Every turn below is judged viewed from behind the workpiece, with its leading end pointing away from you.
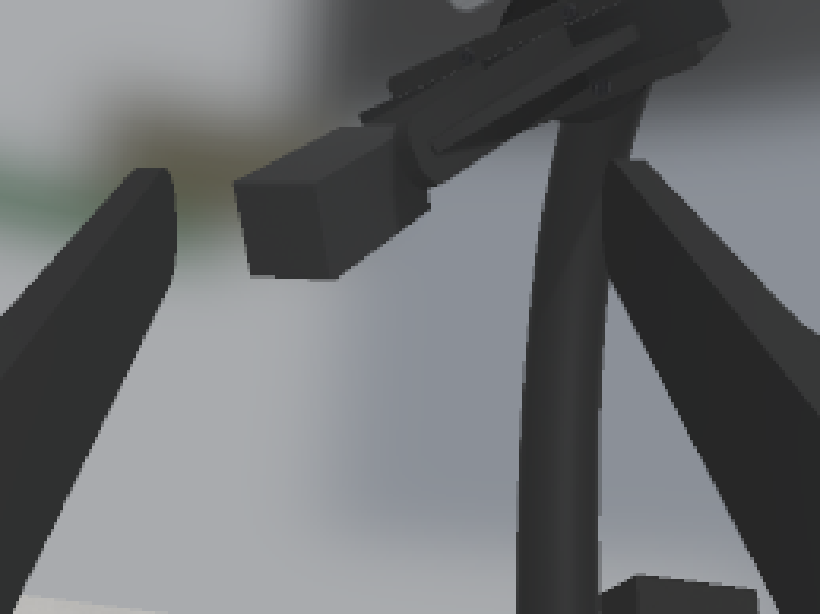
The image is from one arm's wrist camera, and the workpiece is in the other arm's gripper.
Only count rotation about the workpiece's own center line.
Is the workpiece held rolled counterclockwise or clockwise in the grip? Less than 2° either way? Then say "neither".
counterclockwise
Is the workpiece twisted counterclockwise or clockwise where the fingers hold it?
counterclockwise
